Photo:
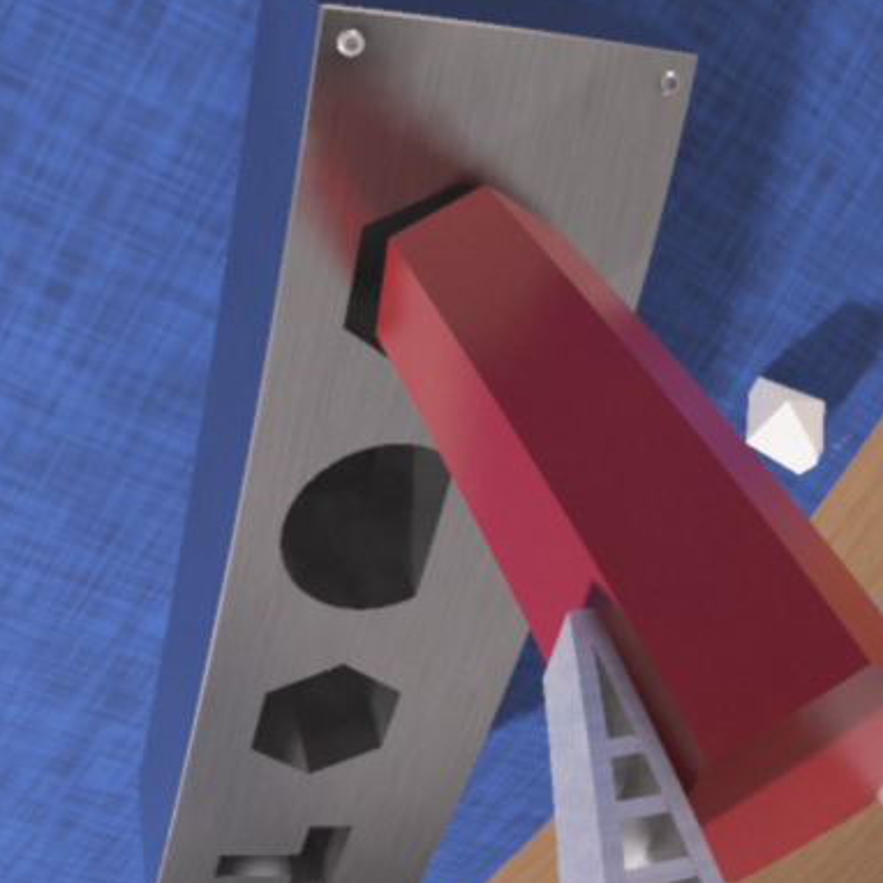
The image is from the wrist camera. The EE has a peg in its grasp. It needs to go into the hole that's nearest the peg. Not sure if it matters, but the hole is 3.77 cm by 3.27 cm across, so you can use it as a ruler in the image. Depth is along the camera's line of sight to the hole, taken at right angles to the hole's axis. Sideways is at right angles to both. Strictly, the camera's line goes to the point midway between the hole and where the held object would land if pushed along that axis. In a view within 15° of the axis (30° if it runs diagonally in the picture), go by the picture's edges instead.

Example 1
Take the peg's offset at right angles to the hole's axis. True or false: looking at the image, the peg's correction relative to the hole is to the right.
False

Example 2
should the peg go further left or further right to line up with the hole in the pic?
further left

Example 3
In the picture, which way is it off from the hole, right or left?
right

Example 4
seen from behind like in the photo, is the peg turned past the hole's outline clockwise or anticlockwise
anticlockwise

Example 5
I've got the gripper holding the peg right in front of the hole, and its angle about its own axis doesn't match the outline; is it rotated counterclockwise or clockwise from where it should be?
It's rotated 5° counterclockwise from where it should be.

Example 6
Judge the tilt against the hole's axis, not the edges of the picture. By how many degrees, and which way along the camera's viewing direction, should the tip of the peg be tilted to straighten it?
5° away from the camera

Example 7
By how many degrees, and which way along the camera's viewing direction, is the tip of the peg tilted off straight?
5° toward the camera
